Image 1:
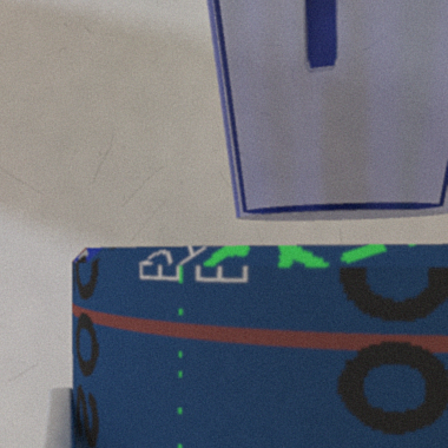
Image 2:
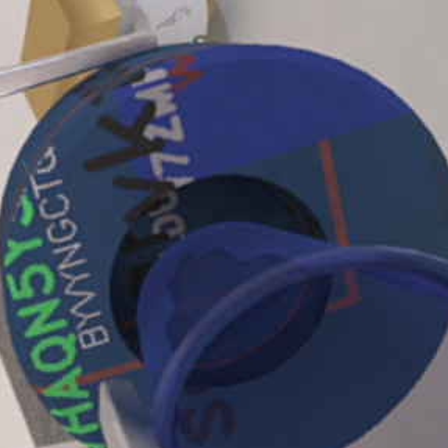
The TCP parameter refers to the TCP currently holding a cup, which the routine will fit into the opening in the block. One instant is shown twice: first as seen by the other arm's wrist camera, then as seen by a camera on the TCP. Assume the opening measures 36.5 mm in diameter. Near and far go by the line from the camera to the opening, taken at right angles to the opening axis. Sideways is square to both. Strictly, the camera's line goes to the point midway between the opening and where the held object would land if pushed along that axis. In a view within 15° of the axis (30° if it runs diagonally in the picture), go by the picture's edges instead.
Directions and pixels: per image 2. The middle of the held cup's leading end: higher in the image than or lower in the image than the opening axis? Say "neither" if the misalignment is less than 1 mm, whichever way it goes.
lower
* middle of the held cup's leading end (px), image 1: [336, 216]
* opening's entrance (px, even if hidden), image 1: [316, 246]
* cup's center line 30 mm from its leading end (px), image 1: [340, 10]
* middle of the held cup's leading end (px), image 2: [228, 310]
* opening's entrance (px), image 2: [220, 285]
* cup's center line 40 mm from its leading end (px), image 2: [347, 440]
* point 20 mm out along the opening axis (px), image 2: [266, 331]
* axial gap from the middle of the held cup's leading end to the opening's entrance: 0.0045 m
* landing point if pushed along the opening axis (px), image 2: [219, 301]
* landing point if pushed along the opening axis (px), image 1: [336, 246]
